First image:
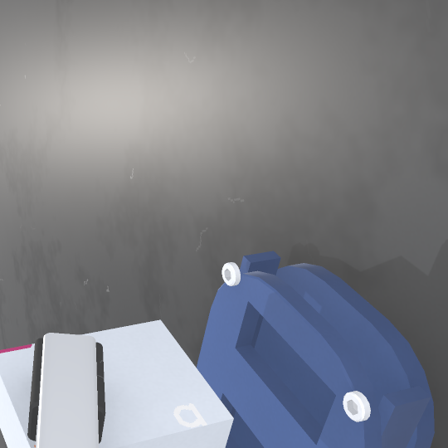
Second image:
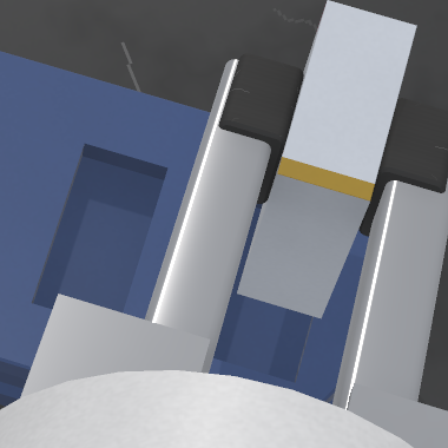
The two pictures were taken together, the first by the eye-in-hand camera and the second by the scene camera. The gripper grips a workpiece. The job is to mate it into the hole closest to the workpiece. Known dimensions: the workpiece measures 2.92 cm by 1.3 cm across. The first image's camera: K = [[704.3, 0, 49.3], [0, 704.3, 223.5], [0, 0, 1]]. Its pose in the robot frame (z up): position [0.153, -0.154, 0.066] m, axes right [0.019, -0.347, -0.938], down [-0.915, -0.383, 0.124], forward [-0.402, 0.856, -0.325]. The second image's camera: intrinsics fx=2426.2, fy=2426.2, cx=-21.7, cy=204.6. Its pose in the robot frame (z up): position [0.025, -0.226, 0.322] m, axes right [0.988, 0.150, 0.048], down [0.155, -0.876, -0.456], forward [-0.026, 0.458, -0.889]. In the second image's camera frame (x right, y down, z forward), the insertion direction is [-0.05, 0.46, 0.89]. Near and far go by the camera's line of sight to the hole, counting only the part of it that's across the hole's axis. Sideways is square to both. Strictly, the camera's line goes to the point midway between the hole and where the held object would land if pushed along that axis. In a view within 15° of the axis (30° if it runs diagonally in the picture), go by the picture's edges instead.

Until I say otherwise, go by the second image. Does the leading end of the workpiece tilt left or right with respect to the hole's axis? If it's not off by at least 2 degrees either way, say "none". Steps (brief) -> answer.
Leading end at (302, 223)
30 mm back along its center line: (337, 127)
If it were straight, that would be at (337, 127)
The difference has a component of 0.0 px left
At about 7.18 px/mm, that's 0.0 / 7.18 = 0.0 mm
Its back end leans asin(0.0 / 30) = 0° that way
=> none

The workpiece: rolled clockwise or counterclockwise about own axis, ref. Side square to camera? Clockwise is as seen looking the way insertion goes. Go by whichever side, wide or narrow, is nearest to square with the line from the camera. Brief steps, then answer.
Across its leading end, its midline runs from (260, 211) to (343, 235)
Square to the camera, that would run from (261, 208) to (342, 238)
So it's rolled about 4° counterclockwise
=> Counterclockwise
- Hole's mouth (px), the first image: (280, 369)
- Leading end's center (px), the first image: (188, 388)
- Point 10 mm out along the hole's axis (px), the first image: (241, 378)
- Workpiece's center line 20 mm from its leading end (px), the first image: (99, 408)
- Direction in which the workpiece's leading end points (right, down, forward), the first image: [0.94, -0.12, 0.32]
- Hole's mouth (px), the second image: (275, 286)
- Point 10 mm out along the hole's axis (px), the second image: (285, 259)
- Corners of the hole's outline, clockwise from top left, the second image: (255, 193), (340, 218), (295, 383), (208, 356)
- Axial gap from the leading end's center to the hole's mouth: 22.8 mm
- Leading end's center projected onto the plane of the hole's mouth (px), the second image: (278, 287)
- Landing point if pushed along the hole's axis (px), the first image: (280, 367)
